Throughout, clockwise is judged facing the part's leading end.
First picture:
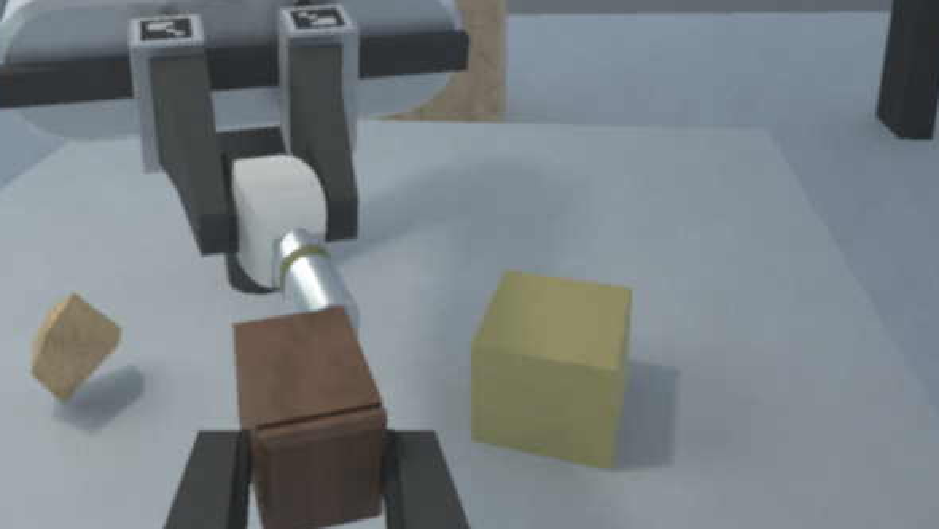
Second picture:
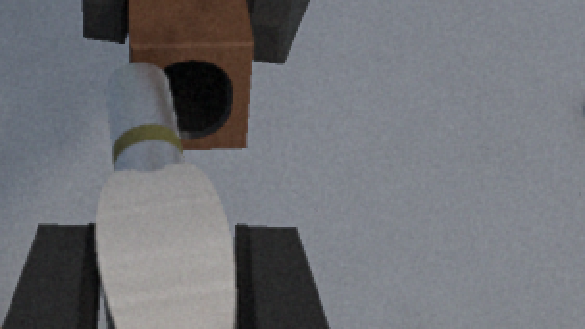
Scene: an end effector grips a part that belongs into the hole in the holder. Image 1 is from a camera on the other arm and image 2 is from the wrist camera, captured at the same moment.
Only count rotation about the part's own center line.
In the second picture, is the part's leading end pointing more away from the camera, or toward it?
Away
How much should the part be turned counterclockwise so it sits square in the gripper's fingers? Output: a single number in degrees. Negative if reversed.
4
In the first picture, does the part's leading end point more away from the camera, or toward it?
Toward
